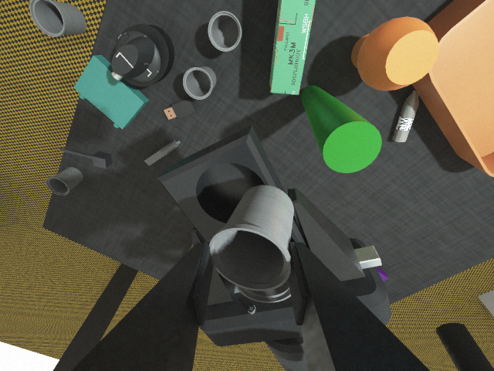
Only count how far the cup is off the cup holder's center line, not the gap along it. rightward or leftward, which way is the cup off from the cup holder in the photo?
rightward

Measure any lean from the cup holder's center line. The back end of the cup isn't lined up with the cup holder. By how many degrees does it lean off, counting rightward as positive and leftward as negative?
-10°

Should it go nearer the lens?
Yes
